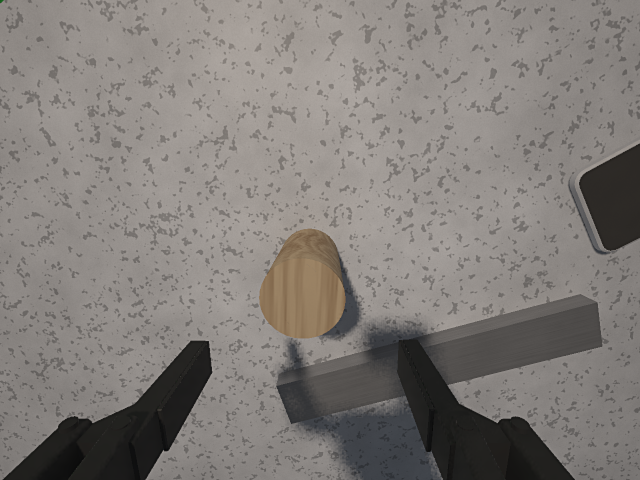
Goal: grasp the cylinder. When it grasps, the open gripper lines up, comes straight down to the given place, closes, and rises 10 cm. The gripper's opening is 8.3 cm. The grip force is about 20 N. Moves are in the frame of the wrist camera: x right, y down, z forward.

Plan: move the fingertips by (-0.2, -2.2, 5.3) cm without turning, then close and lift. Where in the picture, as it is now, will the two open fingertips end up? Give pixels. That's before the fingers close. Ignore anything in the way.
(239, 288) and (372, 287)

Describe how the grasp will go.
It's held firmly, and lifts cleanly.

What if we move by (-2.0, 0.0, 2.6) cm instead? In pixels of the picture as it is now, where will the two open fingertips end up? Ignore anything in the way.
(190, 337) and (346, 336)

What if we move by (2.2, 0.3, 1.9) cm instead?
(268, 347) and (432, 346)

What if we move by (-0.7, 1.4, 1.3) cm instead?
(206, 374) and (376, 374)

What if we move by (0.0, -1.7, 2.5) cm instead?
(228, 305) and (385, 304)

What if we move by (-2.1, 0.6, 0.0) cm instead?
(164, 370) and (350, 369)

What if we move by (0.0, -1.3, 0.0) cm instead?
(211, 327) and (397, 326)

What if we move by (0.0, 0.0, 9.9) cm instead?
(257, 306) and (364, 305)

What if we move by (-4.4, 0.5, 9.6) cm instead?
(199, 313) and (306, 312)
